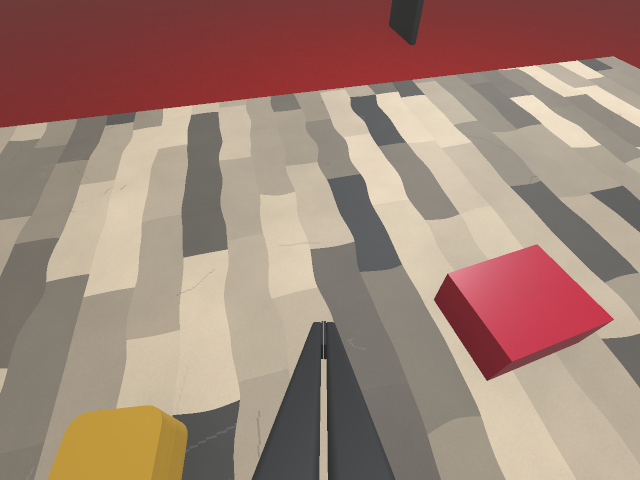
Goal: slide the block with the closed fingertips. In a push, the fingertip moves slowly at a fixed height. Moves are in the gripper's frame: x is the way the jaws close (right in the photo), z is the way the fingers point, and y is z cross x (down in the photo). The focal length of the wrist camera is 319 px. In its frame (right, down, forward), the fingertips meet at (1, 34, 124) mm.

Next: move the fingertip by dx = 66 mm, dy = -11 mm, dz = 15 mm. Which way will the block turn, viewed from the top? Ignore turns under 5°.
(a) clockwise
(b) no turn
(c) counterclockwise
a
